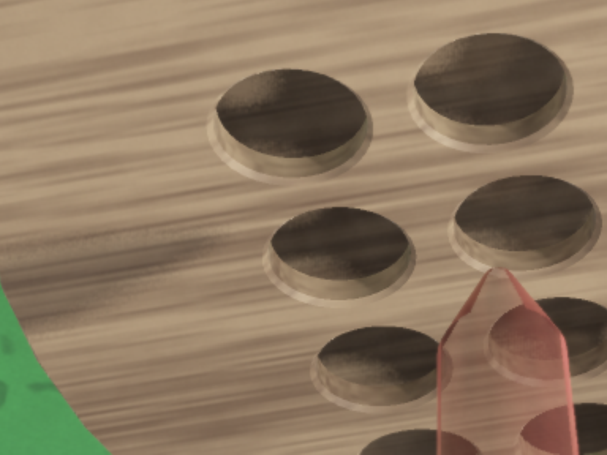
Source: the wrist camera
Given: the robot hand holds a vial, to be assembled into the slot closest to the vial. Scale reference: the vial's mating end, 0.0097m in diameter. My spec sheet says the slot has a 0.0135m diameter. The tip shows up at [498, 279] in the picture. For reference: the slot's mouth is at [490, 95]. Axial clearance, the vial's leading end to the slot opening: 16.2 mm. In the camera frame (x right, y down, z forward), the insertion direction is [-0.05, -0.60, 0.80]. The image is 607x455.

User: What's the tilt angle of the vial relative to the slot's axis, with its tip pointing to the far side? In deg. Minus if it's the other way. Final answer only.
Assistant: 11
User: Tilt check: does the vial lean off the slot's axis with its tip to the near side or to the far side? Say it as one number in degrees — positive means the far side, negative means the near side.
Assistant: 11
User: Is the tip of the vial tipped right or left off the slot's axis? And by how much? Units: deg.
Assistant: 1° right
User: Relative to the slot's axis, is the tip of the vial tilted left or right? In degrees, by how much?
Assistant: 1° right
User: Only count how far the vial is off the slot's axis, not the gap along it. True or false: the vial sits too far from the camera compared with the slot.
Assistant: True
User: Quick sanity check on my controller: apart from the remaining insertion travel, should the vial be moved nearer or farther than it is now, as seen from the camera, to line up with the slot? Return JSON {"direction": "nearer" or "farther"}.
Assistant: {"direction": "nearer"}
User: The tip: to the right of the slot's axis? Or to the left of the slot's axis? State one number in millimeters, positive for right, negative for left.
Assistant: -0.5
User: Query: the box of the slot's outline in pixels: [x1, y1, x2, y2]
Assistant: [413, 37, 567, 148]
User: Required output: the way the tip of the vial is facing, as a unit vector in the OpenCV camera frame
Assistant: [-0.03, -0.43, 0.90]
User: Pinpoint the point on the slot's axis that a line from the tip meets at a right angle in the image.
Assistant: [501, 241]
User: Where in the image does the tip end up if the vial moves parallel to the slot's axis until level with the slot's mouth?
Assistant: [487, 131]
